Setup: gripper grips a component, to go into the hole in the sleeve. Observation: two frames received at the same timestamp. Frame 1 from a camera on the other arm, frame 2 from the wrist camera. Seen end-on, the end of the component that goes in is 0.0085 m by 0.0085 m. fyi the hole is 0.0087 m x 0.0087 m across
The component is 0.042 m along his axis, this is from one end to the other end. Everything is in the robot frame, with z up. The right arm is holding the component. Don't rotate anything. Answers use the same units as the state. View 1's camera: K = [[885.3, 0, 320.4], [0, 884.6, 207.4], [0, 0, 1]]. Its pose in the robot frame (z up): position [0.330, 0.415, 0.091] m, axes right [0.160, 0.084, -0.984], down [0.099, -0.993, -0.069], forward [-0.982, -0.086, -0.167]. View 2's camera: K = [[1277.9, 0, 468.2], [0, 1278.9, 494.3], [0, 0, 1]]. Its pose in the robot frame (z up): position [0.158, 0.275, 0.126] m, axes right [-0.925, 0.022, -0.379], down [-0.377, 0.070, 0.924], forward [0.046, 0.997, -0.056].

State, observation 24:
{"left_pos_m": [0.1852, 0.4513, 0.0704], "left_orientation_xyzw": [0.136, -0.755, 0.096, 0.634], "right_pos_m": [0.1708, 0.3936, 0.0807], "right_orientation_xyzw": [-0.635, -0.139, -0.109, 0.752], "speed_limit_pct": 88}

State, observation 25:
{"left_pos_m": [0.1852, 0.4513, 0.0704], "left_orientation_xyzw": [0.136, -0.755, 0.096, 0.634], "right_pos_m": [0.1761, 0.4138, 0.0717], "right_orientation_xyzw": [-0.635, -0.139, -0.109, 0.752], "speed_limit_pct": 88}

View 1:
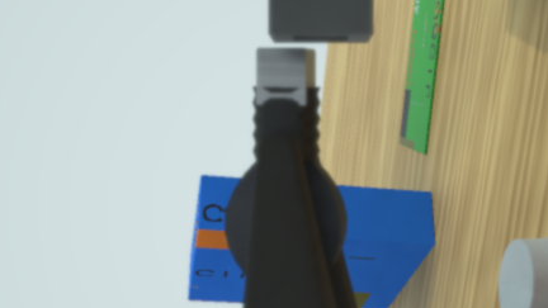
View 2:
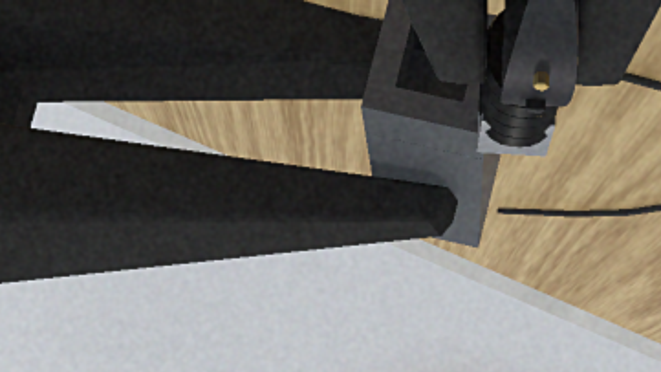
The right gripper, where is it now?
[0.1761, 0.4138, 0.0717]
